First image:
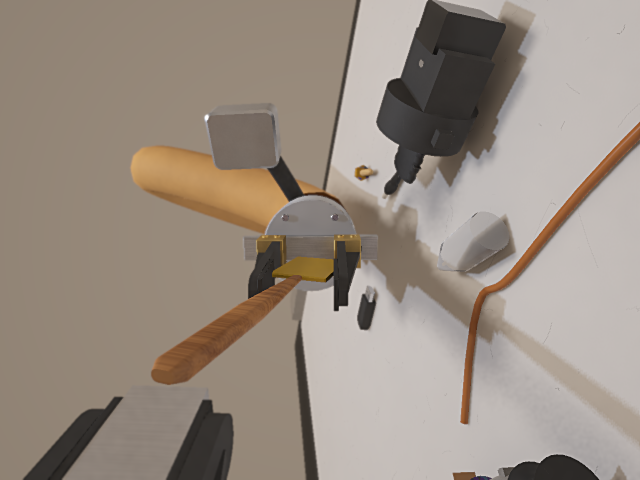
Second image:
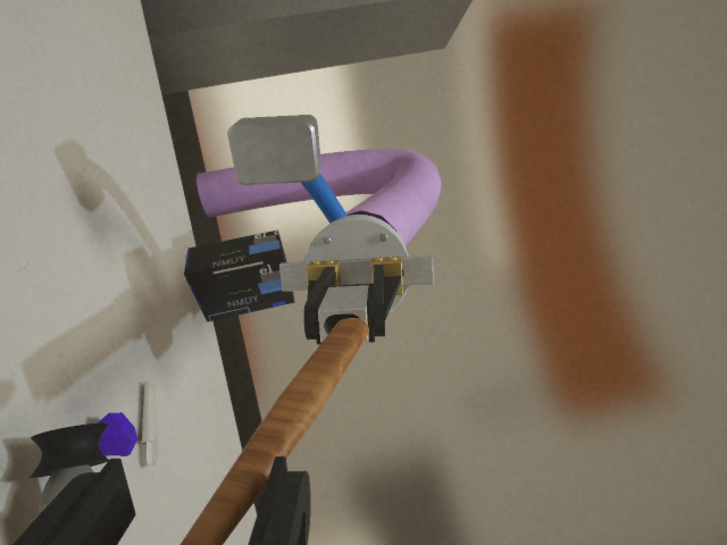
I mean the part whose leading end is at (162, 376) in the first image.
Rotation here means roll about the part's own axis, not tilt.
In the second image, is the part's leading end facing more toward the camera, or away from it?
Away
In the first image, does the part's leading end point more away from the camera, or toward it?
Toward
